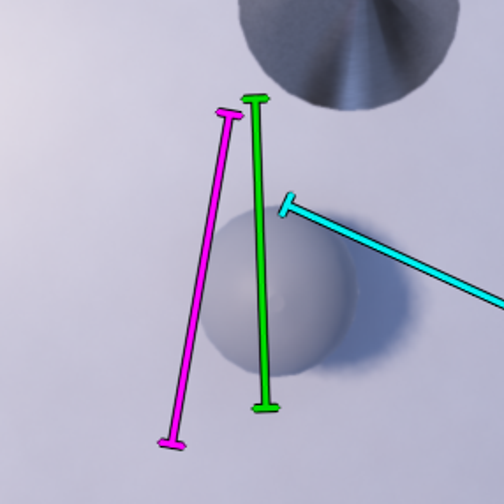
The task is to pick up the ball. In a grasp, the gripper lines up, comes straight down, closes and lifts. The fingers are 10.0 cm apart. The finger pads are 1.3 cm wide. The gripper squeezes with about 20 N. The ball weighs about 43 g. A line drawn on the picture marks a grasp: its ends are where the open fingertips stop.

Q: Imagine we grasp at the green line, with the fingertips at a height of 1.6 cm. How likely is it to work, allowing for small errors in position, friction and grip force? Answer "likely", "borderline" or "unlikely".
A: likely
